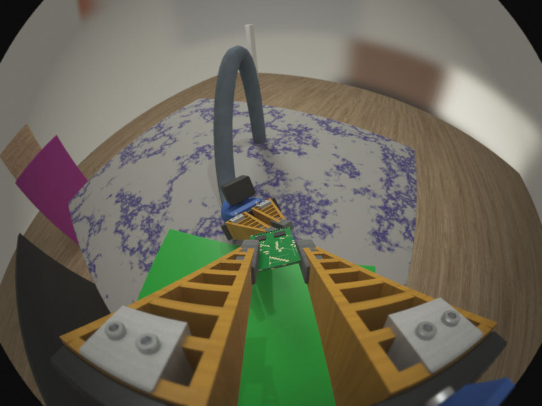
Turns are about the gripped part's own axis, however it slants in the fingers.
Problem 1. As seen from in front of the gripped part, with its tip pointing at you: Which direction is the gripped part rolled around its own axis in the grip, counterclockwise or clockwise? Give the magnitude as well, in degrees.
clockwise, 13.8 deg
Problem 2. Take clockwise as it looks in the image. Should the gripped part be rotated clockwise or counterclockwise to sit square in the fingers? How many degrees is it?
clockwise, 13.8 deg
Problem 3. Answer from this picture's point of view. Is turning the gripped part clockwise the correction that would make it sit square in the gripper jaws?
yes
